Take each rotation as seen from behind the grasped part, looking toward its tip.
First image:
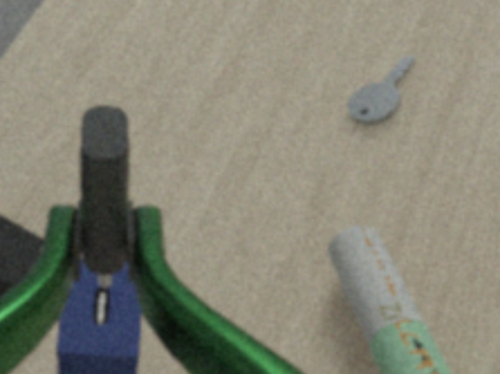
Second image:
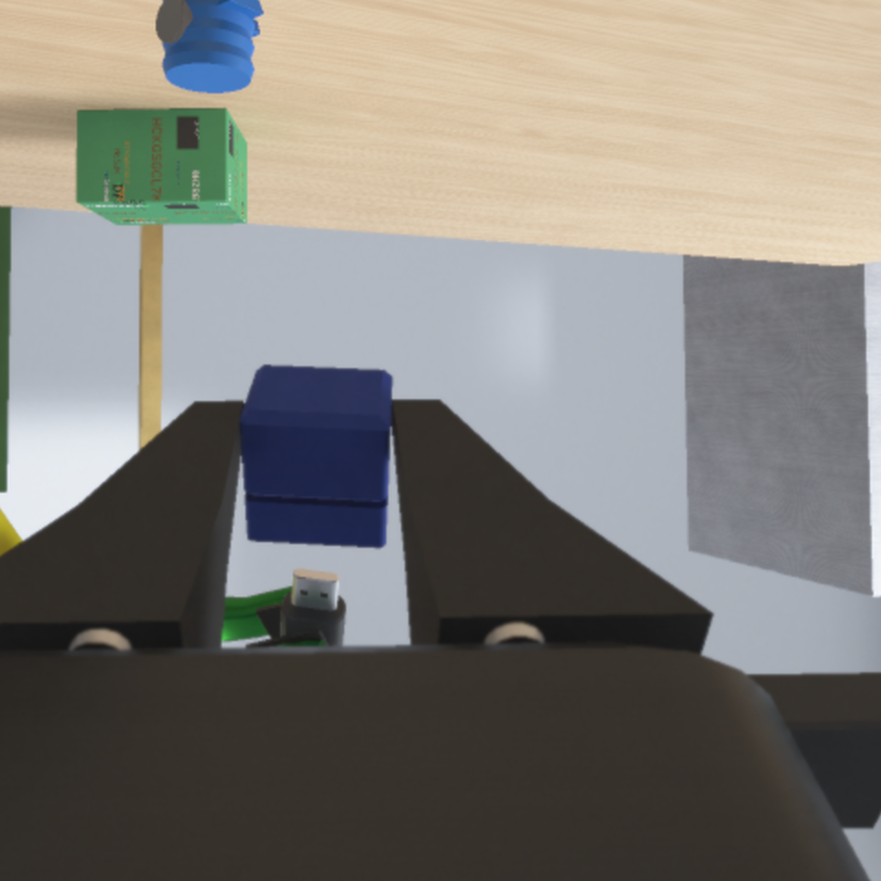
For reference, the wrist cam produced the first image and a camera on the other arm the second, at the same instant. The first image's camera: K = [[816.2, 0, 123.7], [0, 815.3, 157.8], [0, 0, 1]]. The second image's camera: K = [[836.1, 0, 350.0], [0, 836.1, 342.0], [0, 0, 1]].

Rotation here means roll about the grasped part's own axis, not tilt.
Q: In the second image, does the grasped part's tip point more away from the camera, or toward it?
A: toward
